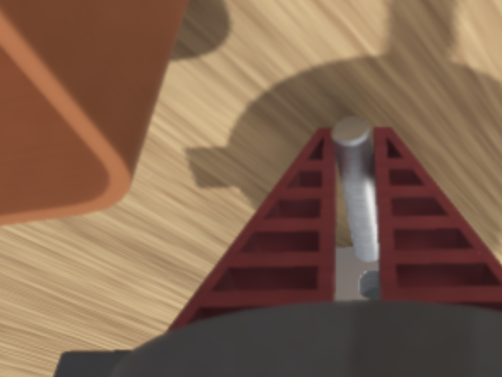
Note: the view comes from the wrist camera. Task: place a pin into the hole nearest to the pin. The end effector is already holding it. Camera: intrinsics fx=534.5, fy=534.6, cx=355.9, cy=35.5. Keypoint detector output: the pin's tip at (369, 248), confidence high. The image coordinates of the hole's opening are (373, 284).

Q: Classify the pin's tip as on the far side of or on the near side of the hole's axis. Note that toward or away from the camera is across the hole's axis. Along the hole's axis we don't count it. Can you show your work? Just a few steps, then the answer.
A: Tip at (369, 248), hole at (373, 284)
Gap along the axis ≈ 21.8 mm
Pushed straight in, it lands at (372, 281)
Its miss has a component of 2.7 px to the far side
Scale that way ≈ 3.27 px/mm
Offset = 2.7 / 3.27 = 0.8 mm
Final answer: Far side
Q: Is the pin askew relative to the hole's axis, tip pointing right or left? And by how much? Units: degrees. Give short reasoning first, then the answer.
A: Tip at (369, 248)
30 mm back along its center line: (359, 183)
If it were straight, that would be at (364, 190)
The difference has a component of 4.4 px left
At about 4.05 px/mm, that's 4.4 / 4.05 = 1.1 mm
Its rear end leans asin(1.1 / 30) = 2° that way, so its tip points right
Final answer: Right, 2°
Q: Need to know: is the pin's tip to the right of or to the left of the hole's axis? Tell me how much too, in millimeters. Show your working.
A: Tip at (369, 248), hole at (373, 284)
Gap along the axis ≈ 21.8 mm
Pushed straight in, it lands at (372, 281)
Its miss has a component of 0.9 px left
Scale that way ≈ 3.23 px/mm
Offset = 0.9 / 3.23 = 0.3 mm
Final answer: Left, 0.3 mm
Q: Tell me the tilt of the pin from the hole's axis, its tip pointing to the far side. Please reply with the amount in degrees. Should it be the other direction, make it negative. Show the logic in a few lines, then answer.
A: If it were straight, the pin would be seen about 26° from end-on
It's seen about 31° from end-on
Its rear end leans 31 - 26 = 5° to the far side, so its tip points to the near side
Final answer: -5
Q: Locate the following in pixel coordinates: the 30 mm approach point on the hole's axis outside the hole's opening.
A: (369, 236)
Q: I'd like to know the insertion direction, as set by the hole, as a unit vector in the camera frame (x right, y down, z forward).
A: [0.06, 0.74, 0.67]
